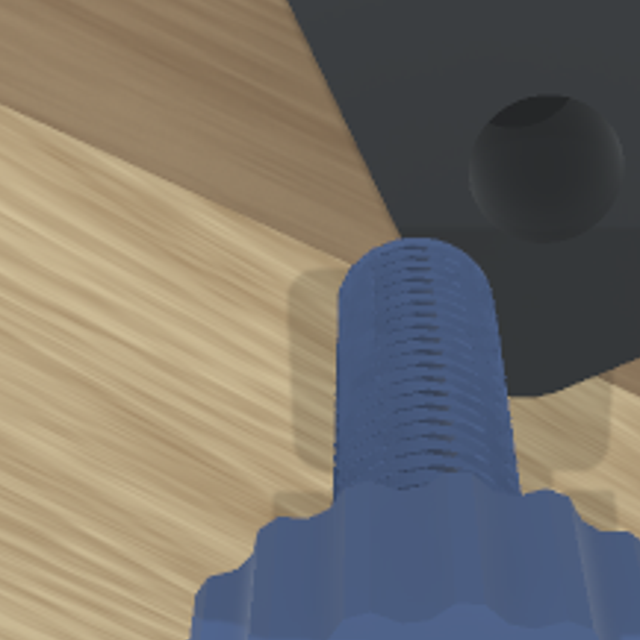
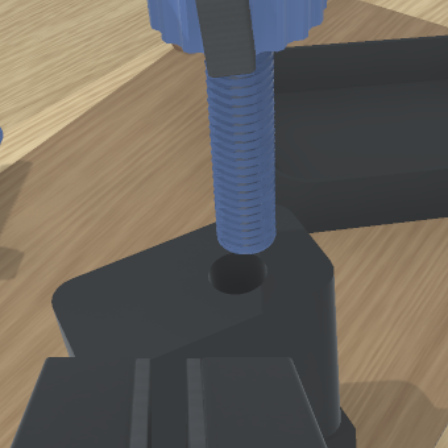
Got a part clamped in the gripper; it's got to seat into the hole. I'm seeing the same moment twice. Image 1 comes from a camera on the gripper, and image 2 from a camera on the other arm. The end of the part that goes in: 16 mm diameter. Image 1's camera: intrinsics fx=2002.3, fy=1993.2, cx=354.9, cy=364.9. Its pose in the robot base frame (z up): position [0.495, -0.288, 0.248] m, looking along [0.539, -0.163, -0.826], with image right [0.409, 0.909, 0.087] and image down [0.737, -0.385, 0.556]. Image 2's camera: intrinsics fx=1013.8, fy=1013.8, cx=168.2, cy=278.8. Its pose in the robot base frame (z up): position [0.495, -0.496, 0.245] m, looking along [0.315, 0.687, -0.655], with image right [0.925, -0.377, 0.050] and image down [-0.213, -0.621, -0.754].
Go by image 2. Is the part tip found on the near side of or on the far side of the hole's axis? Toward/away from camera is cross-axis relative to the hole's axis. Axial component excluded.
near side
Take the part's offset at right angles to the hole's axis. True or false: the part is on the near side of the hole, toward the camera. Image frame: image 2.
True
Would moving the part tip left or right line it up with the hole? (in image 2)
left
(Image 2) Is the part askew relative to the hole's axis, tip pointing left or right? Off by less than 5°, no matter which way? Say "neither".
neither
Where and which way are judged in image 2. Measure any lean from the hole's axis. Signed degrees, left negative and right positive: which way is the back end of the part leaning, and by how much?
+4°
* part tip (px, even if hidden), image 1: (415, 306)
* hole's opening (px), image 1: (546, 170)
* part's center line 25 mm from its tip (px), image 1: (422, 424)
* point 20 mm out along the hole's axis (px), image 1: (563, 227)
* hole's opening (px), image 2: (237, 272)
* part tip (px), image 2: (246, 235)
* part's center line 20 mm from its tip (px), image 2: (243, 176)
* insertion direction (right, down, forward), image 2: [0.15, 0.69, 0.71]
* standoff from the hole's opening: 29 mm
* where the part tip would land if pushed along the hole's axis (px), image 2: (255, 310)
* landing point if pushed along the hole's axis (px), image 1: (408, 212)
